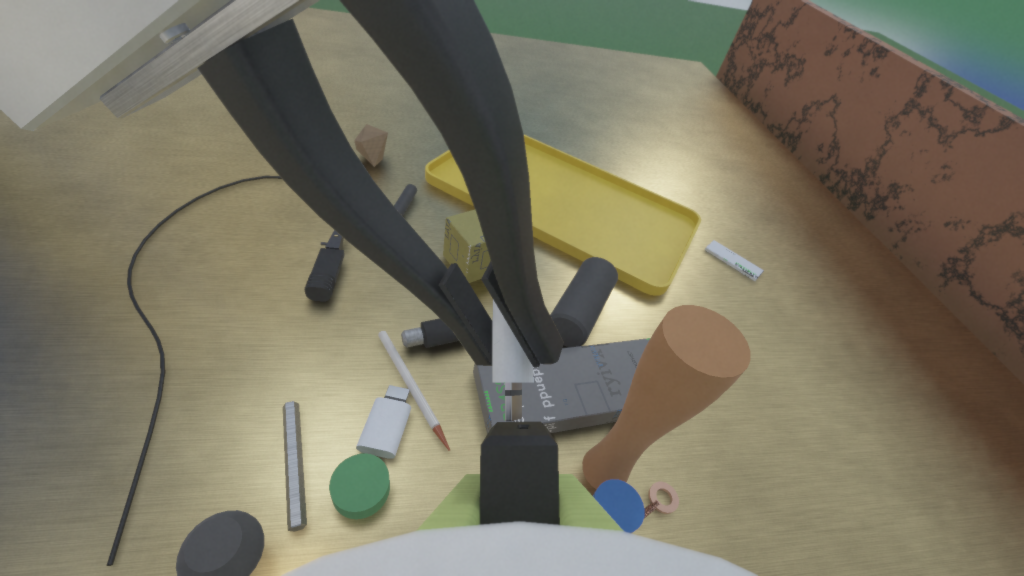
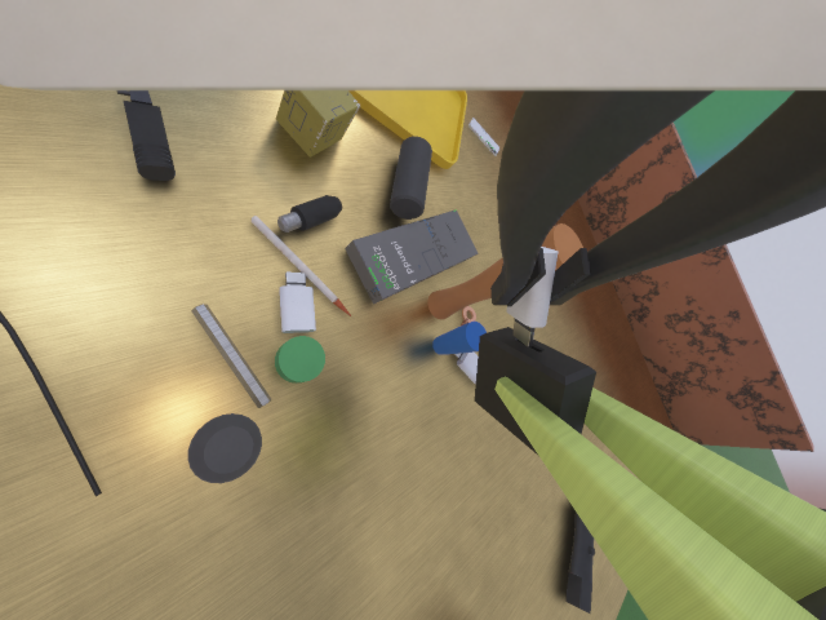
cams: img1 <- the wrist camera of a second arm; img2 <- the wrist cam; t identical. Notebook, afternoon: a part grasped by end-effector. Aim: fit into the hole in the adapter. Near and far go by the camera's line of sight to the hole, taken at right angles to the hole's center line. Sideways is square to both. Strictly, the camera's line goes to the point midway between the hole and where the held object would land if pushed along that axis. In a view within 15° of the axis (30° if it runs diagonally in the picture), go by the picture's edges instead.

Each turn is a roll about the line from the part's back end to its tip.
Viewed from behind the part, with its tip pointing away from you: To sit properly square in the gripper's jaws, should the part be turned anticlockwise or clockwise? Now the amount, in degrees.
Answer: 14.5° clockwise
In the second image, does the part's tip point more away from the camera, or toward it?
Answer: Away
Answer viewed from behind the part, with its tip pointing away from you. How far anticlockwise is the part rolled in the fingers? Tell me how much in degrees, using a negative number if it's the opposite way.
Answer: 14.5
